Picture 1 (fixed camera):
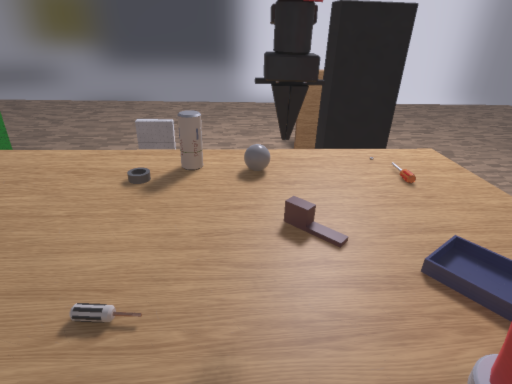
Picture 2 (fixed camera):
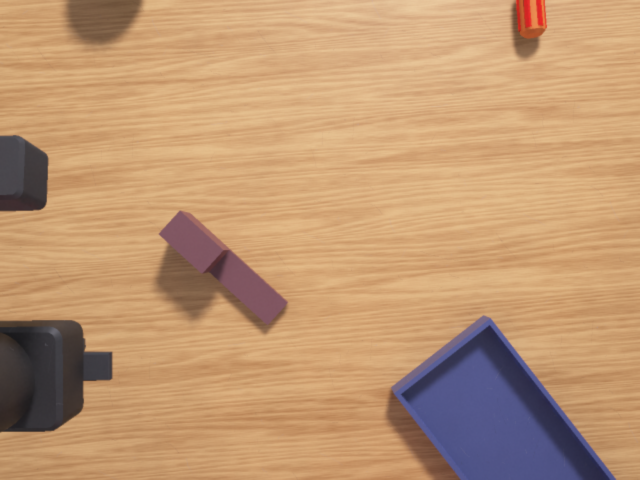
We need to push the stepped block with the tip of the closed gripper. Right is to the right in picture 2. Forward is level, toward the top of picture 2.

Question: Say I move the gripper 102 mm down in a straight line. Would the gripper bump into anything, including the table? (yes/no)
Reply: no
